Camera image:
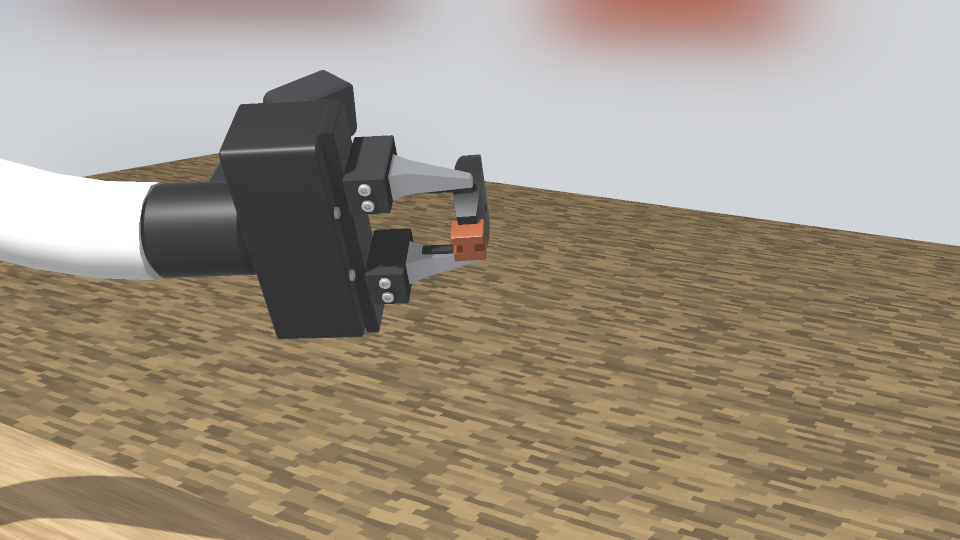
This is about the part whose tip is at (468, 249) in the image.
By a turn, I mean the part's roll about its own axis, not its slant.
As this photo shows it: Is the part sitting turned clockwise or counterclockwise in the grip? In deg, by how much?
Counterclockwise, 1°
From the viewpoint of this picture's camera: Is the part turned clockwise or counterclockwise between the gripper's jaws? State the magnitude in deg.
Counterclockwise, 1°
